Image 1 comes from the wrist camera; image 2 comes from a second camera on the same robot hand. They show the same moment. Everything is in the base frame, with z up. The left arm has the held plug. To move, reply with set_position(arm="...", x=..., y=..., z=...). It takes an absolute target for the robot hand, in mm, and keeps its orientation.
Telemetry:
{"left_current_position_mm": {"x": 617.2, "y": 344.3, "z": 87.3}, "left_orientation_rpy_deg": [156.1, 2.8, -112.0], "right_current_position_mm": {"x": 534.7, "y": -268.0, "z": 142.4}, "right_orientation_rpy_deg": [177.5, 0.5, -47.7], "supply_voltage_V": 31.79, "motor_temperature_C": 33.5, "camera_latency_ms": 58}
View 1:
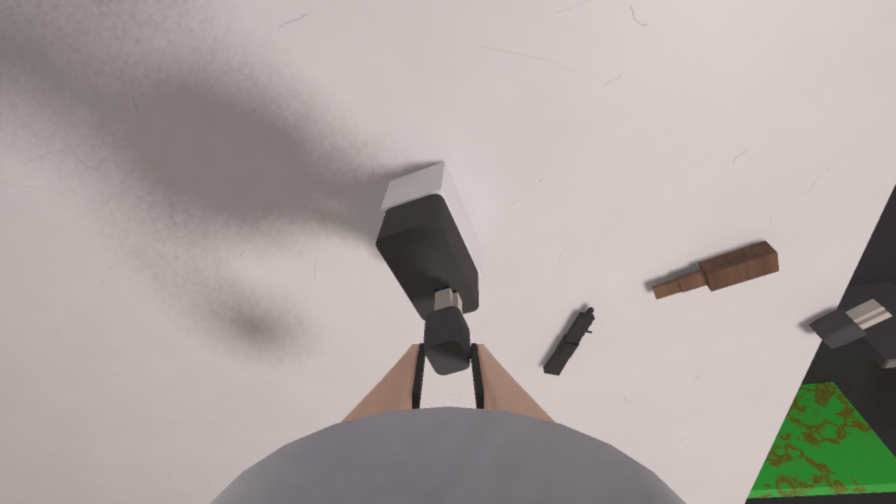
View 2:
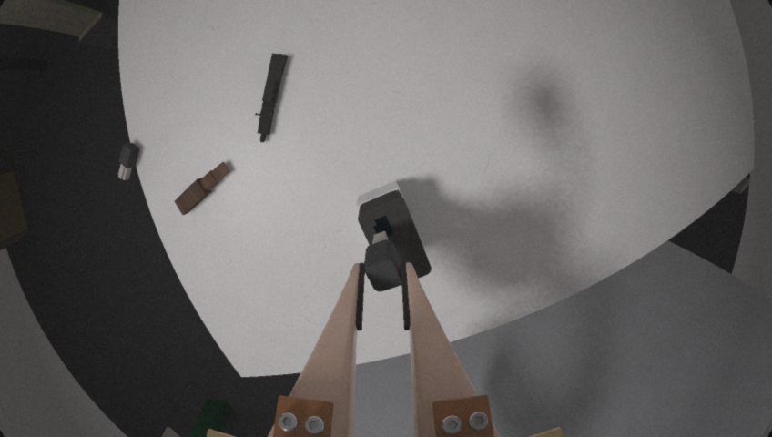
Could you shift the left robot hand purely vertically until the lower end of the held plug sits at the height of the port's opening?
set_position(arm="left", x=617.2, y=344.3, z=79.6)
